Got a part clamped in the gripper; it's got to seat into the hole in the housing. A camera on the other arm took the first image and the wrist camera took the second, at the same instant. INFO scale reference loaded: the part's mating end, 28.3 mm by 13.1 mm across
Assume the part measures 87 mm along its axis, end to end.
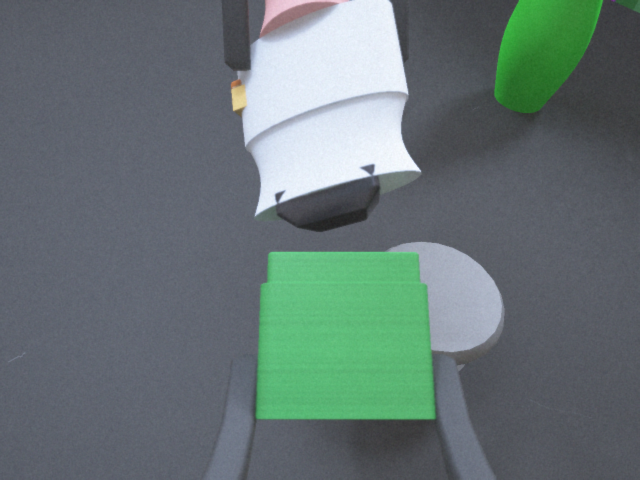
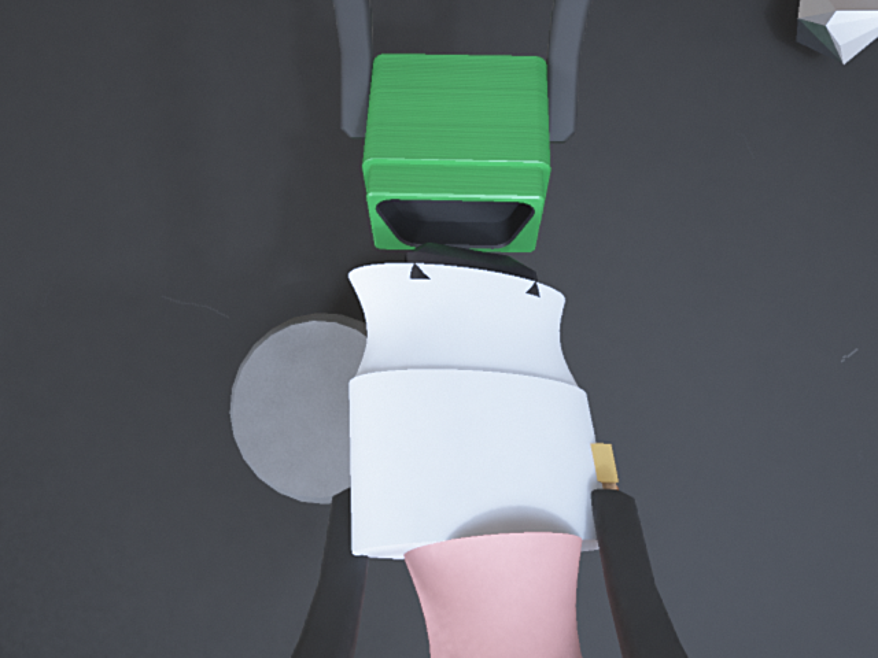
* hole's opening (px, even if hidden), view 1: [341, 262]
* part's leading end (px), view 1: [336, 222]
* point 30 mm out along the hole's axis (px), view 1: [340, 155]
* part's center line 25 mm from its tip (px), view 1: [324, 135]
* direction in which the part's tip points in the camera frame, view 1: [0.12, 0.95, -0.30]
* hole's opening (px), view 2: [454, 225]
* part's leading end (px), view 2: [459, 260]
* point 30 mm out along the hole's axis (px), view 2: [450, 353]
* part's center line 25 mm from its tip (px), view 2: [473, 373]
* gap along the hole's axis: 10.2 mm
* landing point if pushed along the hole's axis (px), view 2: [461, 219]
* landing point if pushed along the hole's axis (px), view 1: [337, 260]

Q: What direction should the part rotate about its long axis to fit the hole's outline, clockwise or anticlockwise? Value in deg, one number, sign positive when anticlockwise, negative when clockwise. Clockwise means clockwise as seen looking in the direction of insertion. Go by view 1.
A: 25

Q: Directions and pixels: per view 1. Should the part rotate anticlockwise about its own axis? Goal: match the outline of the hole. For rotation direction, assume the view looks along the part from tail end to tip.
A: yes

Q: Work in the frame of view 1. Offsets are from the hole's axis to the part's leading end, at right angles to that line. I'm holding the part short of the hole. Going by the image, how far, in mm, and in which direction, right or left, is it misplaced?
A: 1.2 mm, left

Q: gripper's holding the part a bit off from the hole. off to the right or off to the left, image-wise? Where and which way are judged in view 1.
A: to the left

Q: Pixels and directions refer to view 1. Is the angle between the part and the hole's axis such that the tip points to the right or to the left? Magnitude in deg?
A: 7° right

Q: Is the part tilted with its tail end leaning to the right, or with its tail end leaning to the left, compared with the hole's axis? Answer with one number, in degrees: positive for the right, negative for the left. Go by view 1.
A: -7

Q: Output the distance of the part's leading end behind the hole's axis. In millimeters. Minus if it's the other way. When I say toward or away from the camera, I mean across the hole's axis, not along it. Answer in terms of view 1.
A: -2.4

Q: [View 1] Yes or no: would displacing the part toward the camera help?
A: No

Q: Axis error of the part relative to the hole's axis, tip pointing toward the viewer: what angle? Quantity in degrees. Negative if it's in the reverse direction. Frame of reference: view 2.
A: 0

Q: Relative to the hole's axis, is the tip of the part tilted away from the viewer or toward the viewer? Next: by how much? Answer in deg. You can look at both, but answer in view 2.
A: 0°

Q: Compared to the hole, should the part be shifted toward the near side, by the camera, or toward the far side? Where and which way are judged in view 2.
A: Toward the far side, 2.3 mm.

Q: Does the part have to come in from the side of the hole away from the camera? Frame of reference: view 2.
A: No
